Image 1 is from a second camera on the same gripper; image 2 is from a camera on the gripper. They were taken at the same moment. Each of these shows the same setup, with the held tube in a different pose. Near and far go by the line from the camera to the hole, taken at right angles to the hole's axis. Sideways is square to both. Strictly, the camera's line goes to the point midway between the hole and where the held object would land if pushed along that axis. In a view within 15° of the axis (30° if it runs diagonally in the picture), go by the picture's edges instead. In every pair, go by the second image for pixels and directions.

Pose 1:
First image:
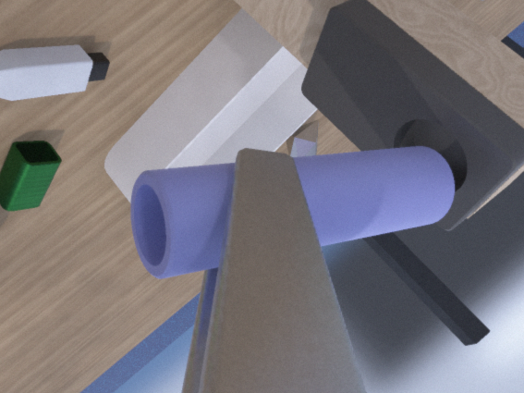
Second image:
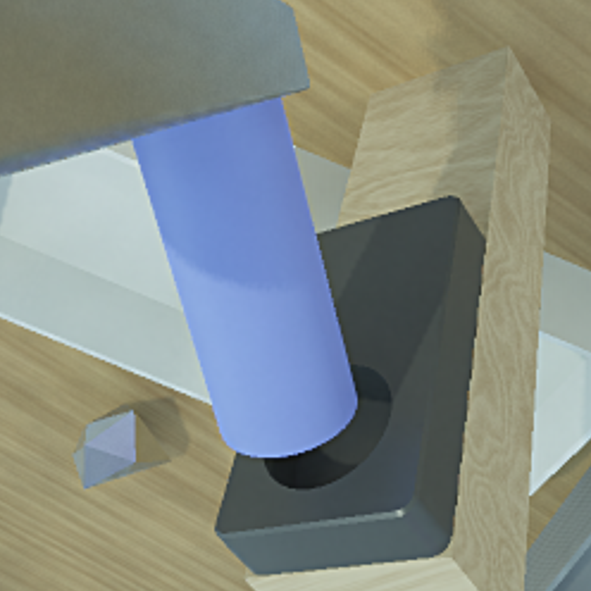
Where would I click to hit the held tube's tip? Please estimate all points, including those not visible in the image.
x=288, y=412

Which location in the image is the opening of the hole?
x=325, y=424

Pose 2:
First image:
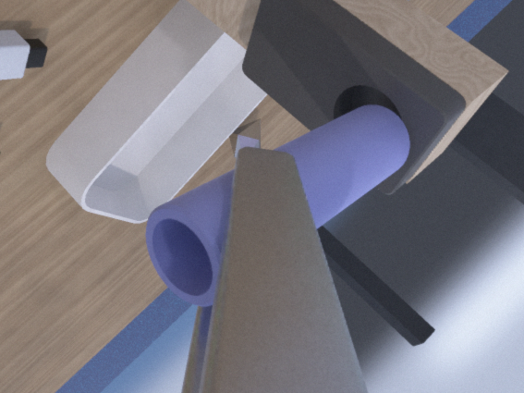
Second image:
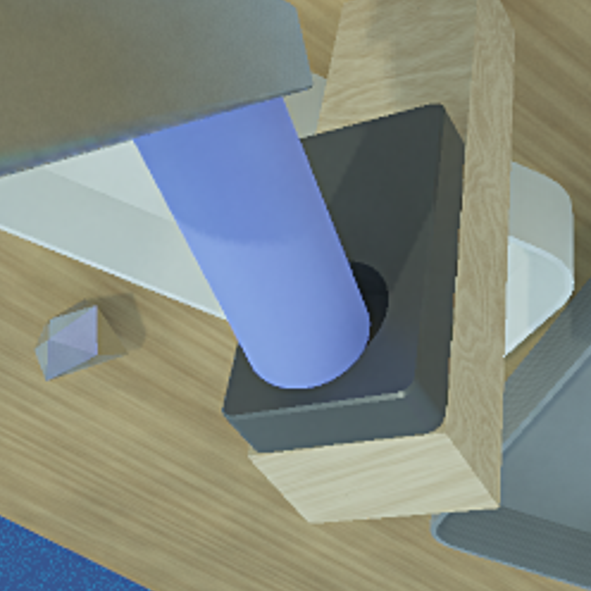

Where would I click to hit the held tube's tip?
x=307, y=334

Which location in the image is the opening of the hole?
x=325, y=315

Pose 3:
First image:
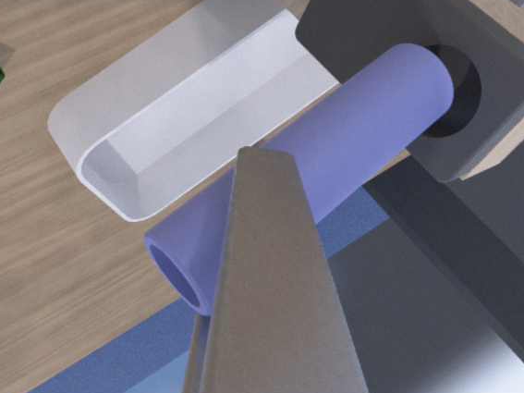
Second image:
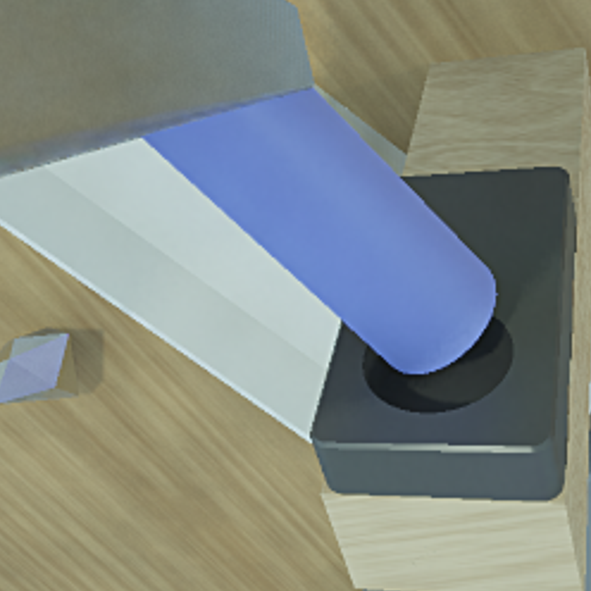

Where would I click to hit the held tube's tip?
x=437, y=314

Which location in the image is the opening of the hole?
x=436, y=355

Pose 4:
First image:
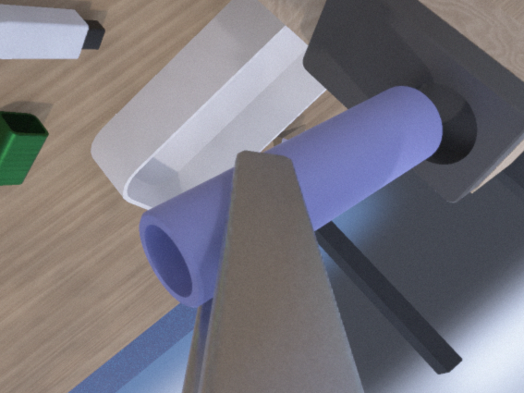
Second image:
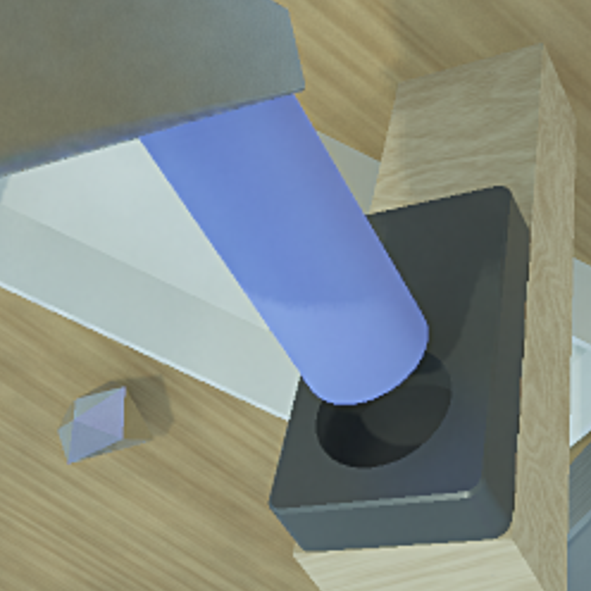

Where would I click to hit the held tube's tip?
x=365, y=349

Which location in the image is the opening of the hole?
x=382, y=405

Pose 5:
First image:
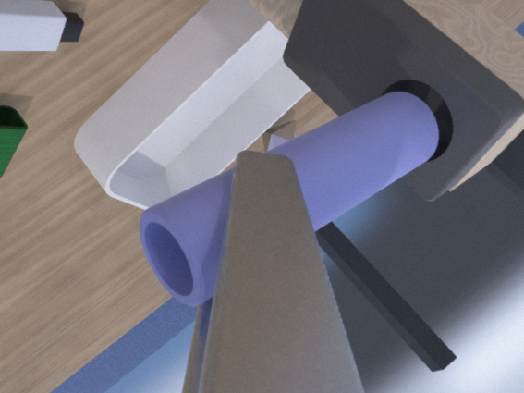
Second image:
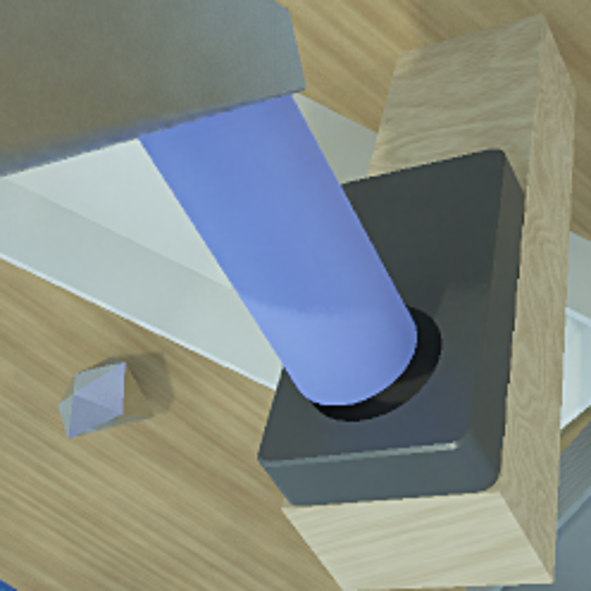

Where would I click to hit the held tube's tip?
x=353, y=351

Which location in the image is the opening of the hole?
x=372, y=360

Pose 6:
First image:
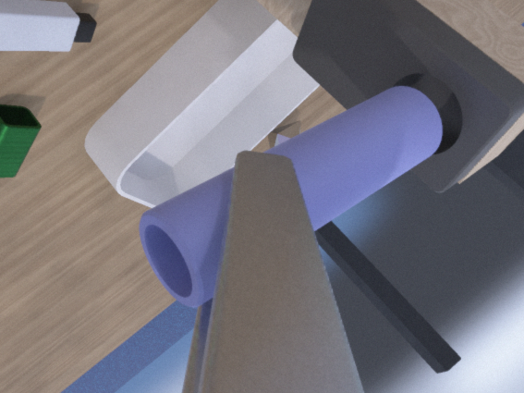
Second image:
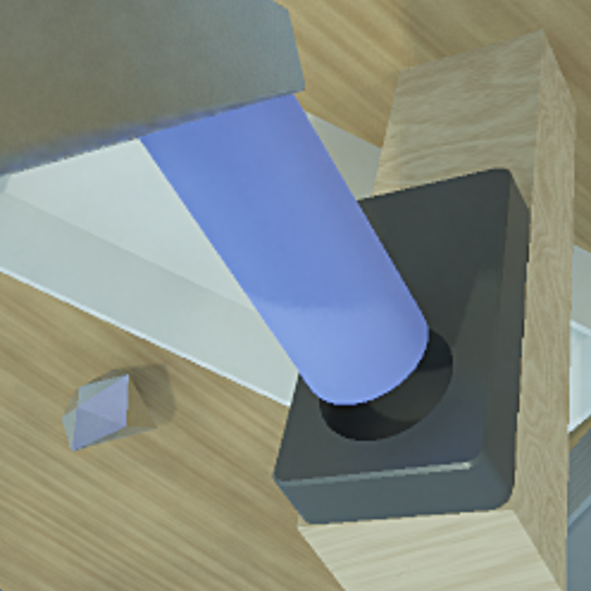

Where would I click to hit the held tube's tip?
x=365, y=349

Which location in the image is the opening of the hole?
x=384, y=380
